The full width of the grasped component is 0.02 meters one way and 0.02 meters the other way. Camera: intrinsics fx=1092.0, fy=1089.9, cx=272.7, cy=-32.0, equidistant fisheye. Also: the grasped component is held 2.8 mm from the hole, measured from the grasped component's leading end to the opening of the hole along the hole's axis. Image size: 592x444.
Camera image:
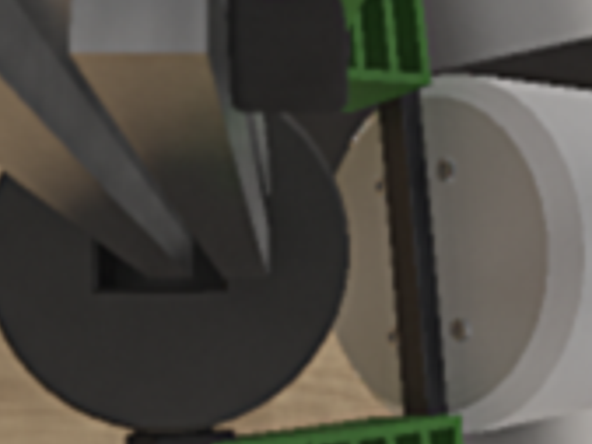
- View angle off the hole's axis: 11 degrees
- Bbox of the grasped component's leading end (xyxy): [148, 160, 268, 278]
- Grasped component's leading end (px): [208, 219]
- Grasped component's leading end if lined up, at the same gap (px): [156, 223]
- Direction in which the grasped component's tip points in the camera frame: [0.02, 0.37, 0.93]
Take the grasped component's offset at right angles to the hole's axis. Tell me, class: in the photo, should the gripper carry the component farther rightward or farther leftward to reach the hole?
It should carry it farther leftward.
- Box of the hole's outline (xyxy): [96, 164, 222, 287]
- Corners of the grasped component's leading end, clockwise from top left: [150, 160], [268, 160], [268, 278], [148, 277]
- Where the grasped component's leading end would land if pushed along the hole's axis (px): [209, 221]
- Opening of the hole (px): [158, 226]
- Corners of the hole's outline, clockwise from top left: [98, 166], [220, 164], [222, 286], [96, 287]
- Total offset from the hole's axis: 8.7 mm
